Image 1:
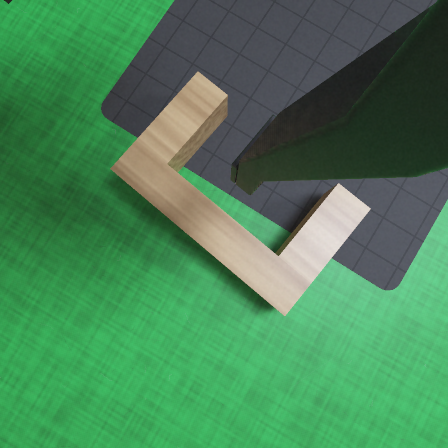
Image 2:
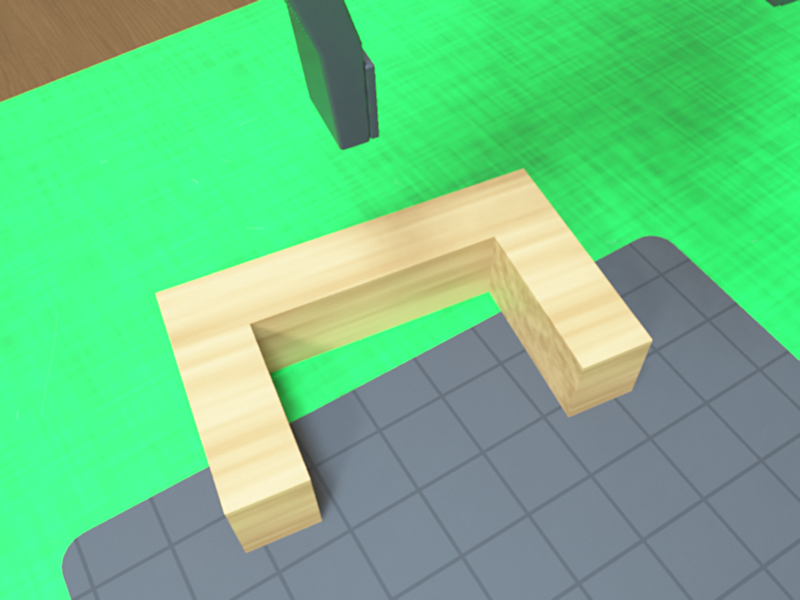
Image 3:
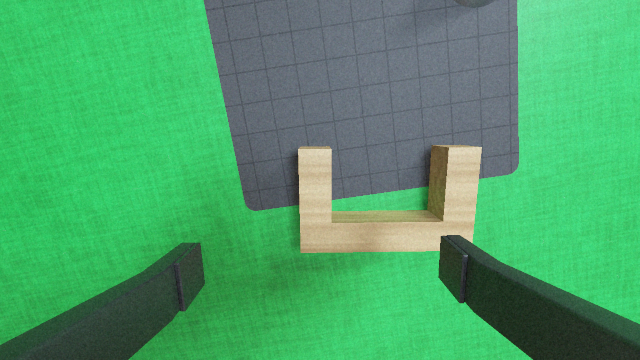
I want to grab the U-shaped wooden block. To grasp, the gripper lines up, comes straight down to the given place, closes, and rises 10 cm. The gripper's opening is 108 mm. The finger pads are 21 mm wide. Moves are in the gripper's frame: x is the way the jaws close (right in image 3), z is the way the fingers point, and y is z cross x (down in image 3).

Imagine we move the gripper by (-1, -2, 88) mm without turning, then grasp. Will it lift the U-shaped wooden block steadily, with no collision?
Yes.

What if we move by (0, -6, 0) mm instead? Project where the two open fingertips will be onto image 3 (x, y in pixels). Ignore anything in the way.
(201, 252) and (439, 245)

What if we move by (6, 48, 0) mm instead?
(225, 354) and (445, 347)

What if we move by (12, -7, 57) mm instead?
(256, 211) and (419, 206)

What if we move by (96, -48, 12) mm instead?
(407, 151) and (636, 144)
